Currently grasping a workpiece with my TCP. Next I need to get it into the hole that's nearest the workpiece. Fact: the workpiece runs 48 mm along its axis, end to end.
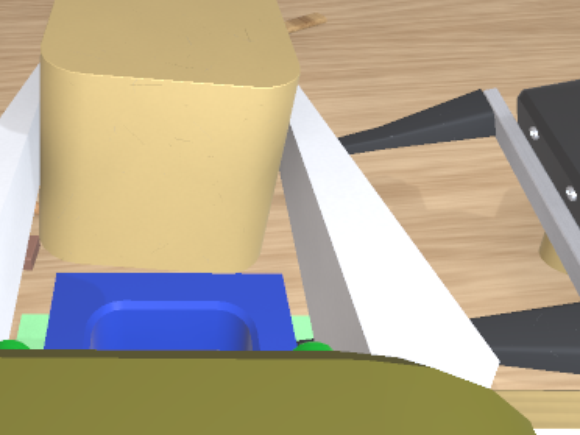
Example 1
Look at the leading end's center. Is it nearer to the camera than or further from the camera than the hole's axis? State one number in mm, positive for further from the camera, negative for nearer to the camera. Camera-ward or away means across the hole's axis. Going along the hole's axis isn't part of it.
-2.2
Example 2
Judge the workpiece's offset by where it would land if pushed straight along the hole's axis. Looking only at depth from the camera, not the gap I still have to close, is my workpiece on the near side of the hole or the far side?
It's on the near side.
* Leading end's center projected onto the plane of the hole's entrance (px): (153,380)
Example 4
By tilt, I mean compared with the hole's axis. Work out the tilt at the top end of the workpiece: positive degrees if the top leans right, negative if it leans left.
+5°
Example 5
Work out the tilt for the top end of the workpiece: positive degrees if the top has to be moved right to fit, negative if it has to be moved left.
-5°
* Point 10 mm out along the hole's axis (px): (171,351)
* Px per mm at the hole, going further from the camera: 2.9
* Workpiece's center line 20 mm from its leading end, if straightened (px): (150,126)
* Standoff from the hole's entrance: 73.1 mm
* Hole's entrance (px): (171,373)
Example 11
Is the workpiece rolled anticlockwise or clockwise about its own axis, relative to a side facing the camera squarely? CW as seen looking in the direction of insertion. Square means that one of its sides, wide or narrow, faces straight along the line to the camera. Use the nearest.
Anticlockwise
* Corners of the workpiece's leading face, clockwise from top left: (61,125), (241,139), (266,277), (32,260)
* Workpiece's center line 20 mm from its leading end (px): (158,126)
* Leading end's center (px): (151,192)
